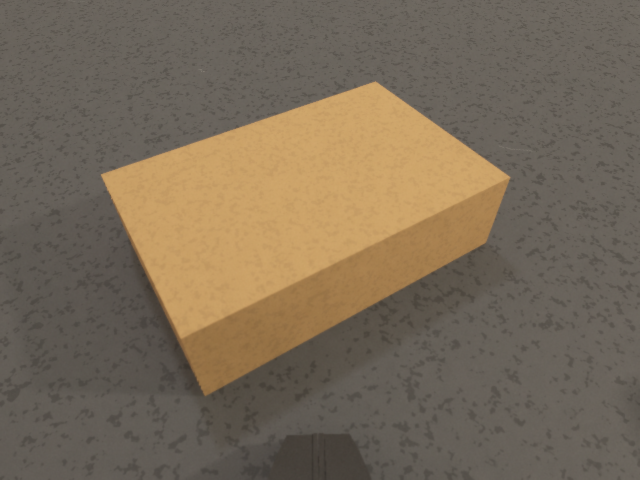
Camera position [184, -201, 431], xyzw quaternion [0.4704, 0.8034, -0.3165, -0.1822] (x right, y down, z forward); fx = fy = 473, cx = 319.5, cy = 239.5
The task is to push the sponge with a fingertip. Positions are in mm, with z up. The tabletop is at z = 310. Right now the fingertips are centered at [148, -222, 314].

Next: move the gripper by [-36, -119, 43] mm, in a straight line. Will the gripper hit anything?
Yes.

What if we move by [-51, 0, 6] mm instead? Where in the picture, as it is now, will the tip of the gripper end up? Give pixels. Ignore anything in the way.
[403, 282]
